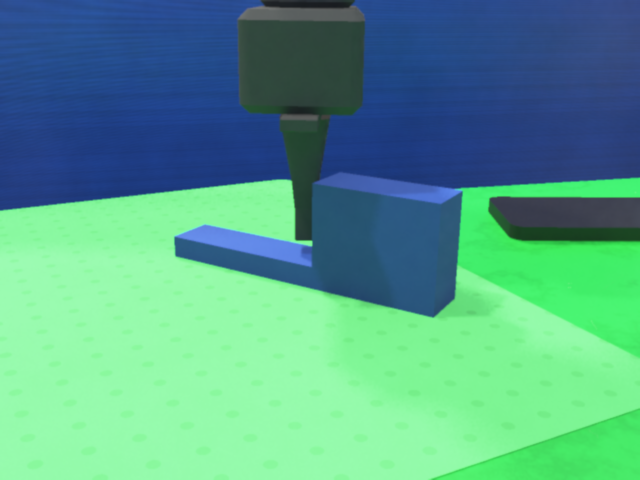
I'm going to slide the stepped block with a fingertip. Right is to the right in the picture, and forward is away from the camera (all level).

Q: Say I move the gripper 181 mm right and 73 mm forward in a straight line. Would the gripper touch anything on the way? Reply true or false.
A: true
